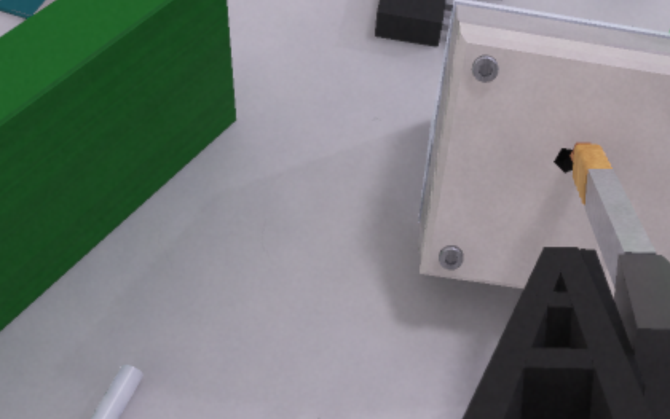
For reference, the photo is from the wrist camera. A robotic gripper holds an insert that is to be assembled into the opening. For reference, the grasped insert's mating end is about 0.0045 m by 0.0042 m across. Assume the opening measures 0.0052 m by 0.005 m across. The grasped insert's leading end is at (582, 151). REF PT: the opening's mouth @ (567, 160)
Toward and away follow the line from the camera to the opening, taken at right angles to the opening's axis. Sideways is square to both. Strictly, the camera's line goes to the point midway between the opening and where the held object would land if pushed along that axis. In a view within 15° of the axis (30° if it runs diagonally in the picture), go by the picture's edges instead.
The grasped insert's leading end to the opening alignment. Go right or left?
Left
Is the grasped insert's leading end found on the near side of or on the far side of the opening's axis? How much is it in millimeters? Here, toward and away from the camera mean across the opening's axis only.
Near side, 0.9 mm
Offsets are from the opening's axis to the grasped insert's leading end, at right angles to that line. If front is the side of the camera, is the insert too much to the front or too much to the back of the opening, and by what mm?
Too much to the front, 0.9 mm.
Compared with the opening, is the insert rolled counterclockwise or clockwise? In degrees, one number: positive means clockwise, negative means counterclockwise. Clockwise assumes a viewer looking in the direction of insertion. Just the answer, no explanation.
-7.8
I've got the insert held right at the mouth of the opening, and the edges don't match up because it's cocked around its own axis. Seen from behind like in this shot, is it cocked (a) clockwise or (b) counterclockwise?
b
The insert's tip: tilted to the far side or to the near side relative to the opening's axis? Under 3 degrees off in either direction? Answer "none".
none
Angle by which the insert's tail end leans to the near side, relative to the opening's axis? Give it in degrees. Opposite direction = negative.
1.0
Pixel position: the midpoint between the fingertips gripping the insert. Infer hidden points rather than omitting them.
(634, 273)
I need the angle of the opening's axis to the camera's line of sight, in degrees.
21.2 degrees
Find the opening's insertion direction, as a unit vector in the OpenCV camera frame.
[-0.01, -0.33, 0.94]
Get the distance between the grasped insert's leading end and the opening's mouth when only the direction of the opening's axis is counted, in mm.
1.1 mm
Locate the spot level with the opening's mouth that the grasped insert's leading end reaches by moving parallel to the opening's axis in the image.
(581, 149)
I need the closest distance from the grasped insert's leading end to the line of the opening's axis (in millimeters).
3.2 mm
